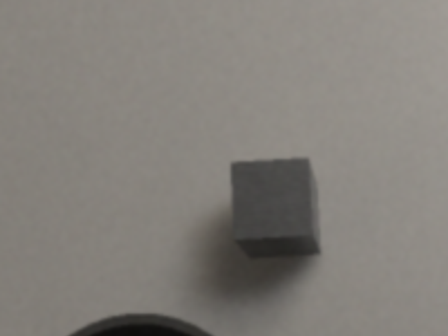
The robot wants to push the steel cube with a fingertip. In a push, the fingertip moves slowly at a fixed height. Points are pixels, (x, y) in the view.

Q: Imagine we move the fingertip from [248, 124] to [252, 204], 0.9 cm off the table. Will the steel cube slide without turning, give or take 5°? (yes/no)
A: no
